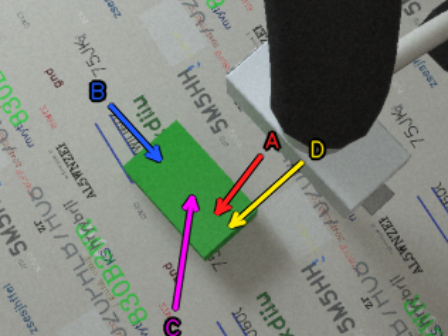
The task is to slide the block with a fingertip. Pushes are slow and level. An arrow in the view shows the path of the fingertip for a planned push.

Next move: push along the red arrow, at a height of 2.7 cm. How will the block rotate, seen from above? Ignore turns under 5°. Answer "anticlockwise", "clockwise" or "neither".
clockwise
